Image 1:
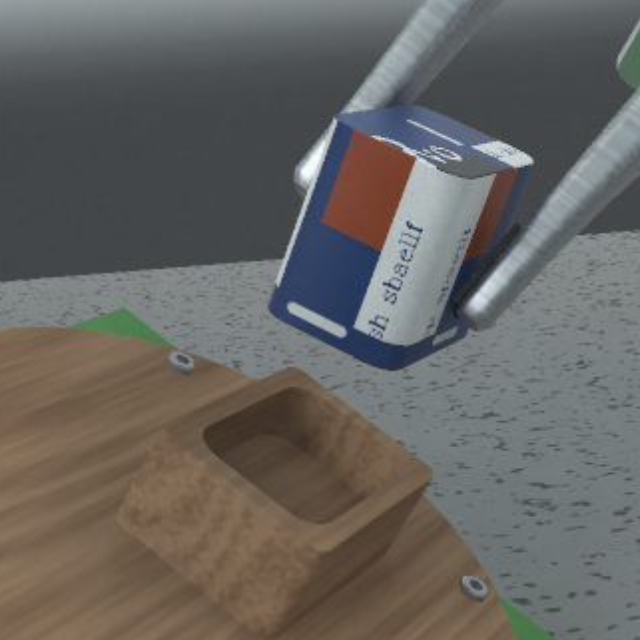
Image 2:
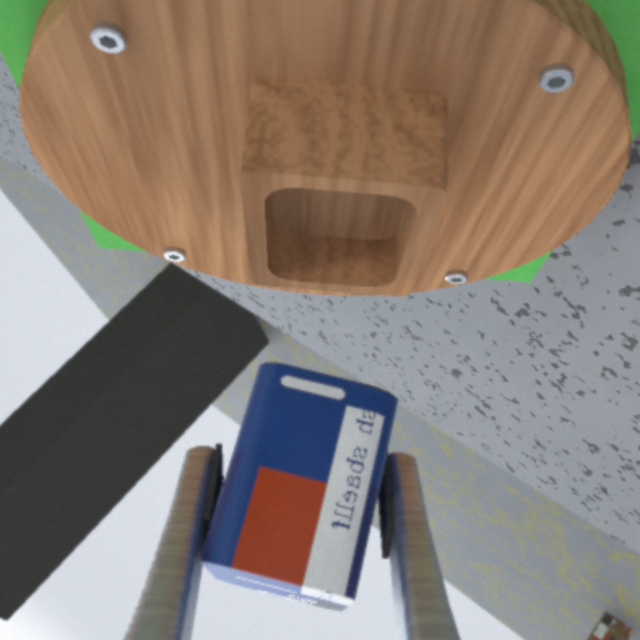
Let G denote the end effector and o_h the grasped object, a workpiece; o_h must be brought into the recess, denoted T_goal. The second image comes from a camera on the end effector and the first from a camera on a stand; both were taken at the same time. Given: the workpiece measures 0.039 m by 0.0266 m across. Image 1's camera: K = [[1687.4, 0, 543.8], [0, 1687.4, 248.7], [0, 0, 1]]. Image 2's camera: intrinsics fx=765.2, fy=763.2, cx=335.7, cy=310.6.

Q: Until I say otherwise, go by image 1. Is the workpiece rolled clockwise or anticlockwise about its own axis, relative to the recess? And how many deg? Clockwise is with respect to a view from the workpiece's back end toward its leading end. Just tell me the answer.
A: 0.5° anticlockwise
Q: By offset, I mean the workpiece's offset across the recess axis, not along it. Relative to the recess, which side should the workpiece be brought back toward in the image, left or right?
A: Right
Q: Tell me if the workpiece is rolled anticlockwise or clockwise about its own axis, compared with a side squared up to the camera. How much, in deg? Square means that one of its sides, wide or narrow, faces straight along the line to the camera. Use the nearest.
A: 19.1° clockwise
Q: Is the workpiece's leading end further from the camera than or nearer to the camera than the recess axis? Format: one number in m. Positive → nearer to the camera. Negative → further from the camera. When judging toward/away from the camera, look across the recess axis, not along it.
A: 0.0074
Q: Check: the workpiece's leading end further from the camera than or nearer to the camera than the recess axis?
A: Nearer
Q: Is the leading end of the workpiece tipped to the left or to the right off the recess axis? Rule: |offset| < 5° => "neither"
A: Right
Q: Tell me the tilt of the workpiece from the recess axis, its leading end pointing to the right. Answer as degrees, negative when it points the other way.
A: 9.2
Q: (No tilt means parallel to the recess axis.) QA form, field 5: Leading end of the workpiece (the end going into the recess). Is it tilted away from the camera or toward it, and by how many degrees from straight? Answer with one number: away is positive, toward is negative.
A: -4.9°
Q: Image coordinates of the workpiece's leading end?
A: (370, 322)
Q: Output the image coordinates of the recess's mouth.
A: (307, 451)
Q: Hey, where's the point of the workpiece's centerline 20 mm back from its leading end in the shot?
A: (408, 220)
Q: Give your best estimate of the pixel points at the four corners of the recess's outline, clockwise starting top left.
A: (189, 434), (299, 380), (413, 466), (315, 533)
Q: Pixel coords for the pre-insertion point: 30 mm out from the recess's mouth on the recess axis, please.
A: (380, 326)
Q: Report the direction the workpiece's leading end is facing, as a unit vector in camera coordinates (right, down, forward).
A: [-0.36, 0.90, 0.25]
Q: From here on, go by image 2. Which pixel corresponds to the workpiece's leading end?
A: (324, 406)
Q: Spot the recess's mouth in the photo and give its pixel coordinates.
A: (336, 243)
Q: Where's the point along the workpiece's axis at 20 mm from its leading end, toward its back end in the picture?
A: (299, 504)
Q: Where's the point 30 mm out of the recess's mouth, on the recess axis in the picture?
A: (326, 381)
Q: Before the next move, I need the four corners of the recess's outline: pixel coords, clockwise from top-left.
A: (263, 184), (422, 198), (393, 288), (268, 278)
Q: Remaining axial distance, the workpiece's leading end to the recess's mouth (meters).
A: 0.0330 m
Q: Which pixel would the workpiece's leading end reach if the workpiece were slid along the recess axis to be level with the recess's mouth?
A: (334, 259)
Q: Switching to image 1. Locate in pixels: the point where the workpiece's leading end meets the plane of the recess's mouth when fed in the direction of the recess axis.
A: (287, 463)
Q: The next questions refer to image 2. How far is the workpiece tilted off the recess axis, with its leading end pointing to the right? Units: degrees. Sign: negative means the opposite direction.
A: 10.1
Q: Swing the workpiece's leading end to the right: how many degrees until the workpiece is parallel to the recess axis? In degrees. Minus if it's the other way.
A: -10.1
